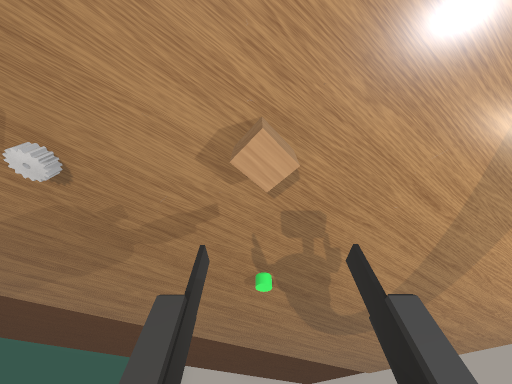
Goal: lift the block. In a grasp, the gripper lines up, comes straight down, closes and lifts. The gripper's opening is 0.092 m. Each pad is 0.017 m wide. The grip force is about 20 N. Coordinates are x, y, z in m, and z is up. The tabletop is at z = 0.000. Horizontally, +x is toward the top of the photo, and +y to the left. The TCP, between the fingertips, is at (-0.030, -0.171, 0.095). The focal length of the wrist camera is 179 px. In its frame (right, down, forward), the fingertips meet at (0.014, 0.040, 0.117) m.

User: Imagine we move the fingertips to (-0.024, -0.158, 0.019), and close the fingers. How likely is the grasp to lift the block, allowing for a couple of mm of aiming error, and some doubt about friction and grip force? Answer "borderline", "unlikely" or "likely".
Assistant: unlikely
